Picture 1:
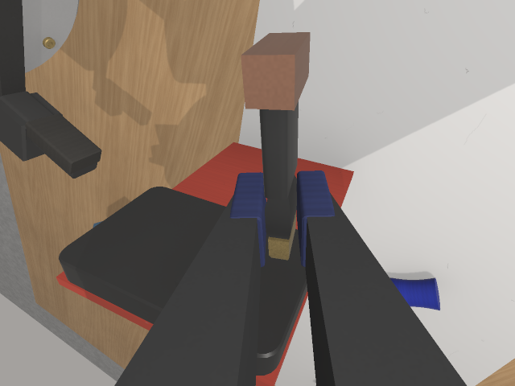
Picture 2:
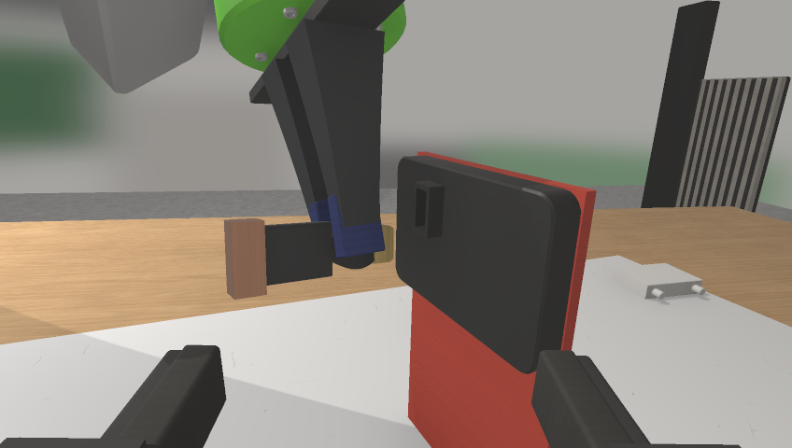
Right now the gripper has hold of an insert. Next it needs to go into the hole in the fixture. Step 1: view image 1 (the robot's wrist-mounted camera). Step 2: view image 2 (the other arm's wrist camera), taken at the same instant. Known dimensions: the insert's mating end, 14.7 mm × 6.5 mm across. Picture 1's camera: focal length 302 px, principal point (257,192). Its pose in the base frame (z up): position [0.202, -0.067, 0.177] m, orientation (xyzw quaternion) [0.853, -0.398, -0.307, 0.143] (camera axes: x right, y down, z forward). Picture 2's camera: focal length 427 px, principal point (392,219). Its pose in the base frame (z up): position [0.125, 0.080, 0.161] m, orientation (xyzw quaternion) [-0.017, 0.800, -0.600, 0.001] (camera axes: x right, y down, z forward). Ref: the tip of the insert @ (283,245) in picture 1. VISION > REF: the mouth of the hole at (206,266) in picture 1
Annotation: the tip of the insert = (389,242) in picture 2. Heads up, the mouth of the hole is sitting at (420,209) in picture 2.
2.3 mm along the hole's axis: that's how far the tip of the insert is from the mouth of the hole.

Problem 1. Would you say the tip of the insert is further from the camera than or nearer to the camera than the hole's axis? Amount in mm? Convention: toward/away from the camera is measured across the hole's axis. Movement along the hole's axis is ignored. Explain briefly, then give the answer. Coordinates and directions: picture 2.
Picture 2: tip at (389,242), hole at (420,209)
Picture 1: tip at (283,245), hole at (206,266)
Let g be the gap along the axis, d the offset away from picture 2's camera, and s the offset downward in picture 2
s ≈ 10.8 mm
In picture 2 it looks 14.1 mm out along the axis: 0.86 g + 0.51 d - 0.02 s = 14.1
In picture 1 it looks 26.1 mm across the axis (right is positive): 0.97 d + 0.26 s = 26.1
Solving: g = 2.4 mm, d = 24.0 mm
Final answer: 24.0 mm further

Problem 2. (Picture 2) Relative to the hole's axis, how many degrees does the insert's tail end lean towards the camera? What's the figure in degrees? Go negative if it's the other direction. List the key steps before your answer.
Tip at (389,242)
50 mm back along its center line: (268,254)
If it were straight, that would be at (265,261)
The difference has a component of 2.9 px nearer to the camera
At about 0.53 px/mm, that's 2.9 / 0.53 = 5.5 mm
Its tail end leans asin(5.5 / 50) = 6° that way, so its tip points further from the camera
Final answer: +6

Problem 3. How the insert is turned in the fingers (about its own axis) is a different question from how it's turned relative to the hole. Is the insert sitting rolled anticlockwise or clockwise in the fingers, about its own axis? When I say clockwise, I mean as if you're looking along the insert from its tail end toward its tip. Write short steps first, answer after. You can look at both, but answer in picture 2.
Across its tip, its midline runs from (389,227) to (389,257)
Square in the fingers, that would run from (388,227) to (391,257)
So it's rolled about 12° clockwise
Final answer: clockwise

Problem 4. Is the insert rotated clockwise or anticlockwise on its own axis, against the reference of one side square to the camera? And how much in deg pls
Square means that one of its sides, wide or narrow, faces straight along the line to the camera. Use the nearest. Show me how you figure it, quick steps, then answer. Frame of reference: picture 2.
Across its tip, its midline runs from (389,227) to (389,257)
Square to the camera, that would run from (388,227) to (391,257)
So it's rolled about 10° clockwise
Final answer: 10° clockwise

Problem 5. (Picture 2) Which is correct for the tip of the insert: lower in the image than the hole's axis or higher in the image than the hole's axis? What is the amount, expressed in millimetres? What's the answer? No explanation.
10.8 mm lower

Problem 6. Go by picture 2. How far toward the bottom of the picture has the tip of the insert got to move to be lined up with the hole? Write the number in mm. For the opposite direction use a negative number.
-10.8

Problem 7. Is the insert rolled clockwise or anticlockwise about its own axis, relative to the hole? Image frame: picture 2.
anticlockwise

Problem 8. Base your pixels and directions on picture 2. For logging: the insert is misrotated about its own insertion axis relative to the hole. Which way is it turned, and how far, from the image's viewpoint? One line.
counterclockwise 10 degrees

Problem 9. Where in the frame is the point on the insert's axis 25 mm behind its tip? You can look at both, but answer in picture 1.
(282,185)

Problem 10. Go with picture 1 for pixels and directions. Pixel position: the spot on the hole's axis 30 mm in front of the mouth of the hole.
(202,187)

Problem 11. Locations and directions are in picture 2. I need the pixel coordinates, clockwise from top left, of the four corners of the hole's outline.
(416,187), (426,191), (424,232), (415,227)

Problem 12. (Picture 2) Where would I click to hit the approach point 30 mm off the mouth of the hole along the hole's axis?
(343,219)

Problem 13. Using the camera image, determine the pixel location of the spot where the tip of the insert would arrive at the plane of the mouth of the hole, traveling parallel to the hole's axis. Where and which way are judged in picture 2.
(394,241)

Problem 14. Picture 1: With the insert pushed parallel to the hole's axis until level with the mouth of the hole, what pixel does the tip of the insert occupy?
(282,249)
